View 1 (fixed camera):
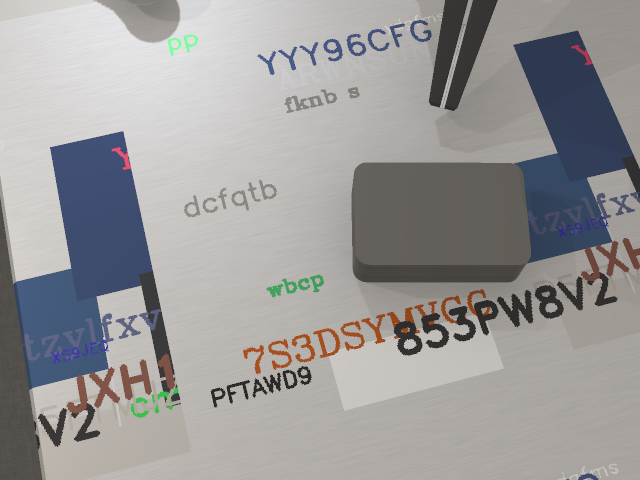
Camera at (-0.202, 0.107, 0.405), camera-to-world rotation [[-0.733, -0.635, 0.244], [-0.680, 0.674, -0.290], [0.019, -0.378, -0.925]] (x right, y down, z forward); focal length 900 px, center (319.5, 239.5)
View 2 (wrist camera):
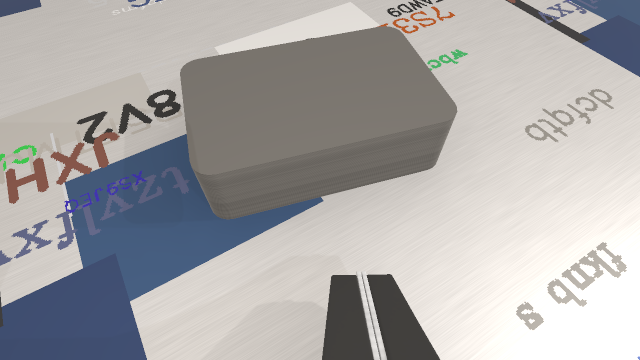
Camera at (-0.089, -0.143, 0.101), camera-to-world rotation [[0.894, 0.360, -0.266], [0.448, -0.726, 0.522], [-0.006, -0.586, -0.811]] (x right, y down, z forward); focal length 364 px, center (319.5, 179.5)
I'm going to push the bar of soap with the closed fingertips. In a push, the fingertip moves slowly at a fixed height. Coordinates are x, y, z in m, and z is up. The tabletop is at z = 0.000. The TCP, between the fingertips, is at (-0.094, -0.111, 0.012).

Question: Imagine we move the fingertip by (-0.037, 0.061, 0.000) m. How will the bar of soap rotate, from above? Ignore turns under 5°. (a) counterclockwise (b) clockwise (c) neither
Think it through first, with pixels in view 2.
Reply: The push goes from (360, 292) to (332, 97).
In view 2, it goes mostly up.
The center of mass is at (312, 114).
The push's line passes right of the center of mass.
Pushing up, right of the center of mass, turns it counterclockwise.
Answer: a
